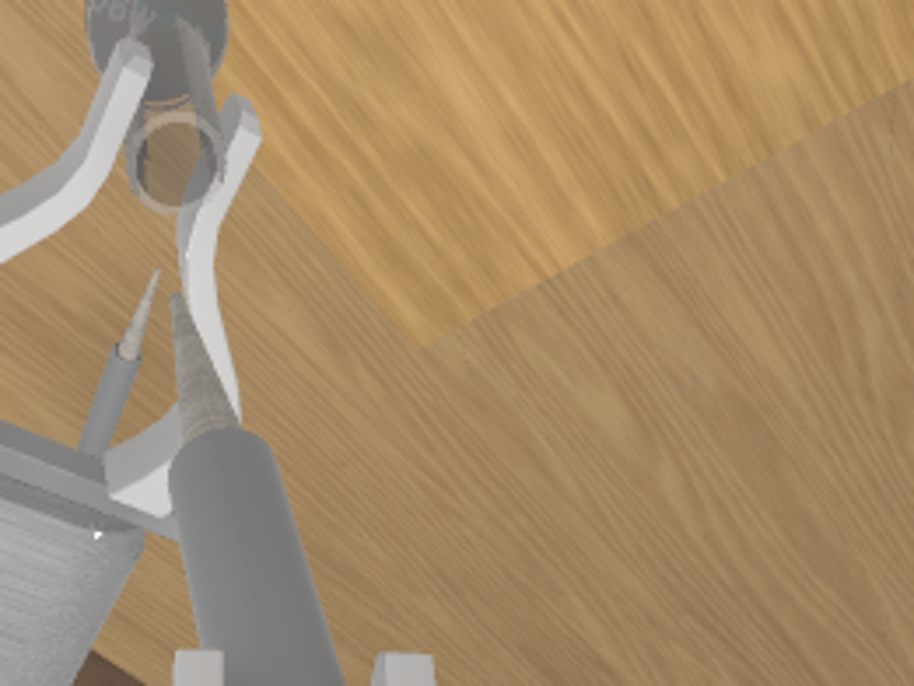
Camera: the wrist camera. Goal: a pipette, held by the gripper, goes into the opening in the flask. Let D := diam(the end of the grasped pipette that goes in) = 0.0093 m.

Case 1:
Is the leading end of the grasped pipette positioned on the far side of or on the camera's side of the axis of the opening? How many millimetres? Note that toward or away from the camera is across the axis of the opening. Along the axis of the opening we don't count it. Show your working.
Leading end at (176, 297), opening at (176, 165)
Gap along the axis ≈ 37.1 mm
Pushed straight in, it lands at (163, 192)
Its miss has a component of 25.0 px away from the camera
Scale that way ≈ 6.13 px/mm
Offset = 25.0 / 6.13 = 4.1 mm
Final answer: Far side, 4.1 mm
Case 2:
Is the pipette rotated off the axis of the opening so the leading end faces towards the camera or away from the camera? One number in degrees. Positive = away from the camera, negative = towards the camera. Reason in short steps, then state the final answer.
If it were straight, the pipette would be seen about 27° from end-on
It's seen about 28° from end-on
Its tail end leans 28 - 27 = 1° away from the camera, so its leading end points towards the camera
Final answer: -1
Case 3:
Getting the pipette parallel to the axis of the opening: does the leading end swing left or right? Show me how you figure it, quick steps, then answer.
Leading end at (176, 297)
50 mm back along its center line: (225, 490)
If it were straight, that would be at (198, 490)
The difference has a component of 27.2 px right
At about 8.1 px/mm, that's 27.2 / 8.1 = 3.4 mm
Its tail end leans asin(3.4 / 50) = 4° that way, so its leading end points left
Final answer: Right
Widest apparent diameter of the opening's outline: 85 px
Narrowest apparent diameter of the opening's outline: 80 px
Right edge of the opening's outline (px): (216, 158)
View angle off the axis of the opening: 22°
